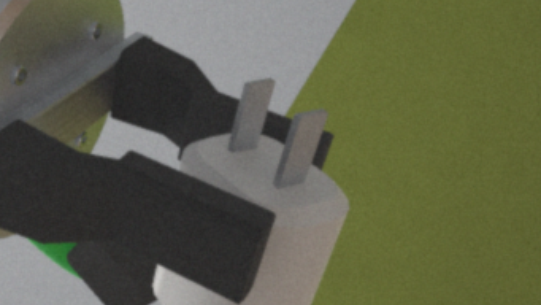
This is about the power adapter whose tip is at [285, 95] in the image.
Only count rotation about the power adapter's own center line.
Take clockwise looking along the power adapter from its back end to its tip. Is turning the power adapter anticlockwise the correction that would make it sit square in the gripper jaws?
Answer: no
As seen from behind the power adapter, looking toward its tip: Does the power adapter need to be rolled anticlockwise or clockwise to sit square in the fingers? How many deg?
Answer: clockwise, 29 deg
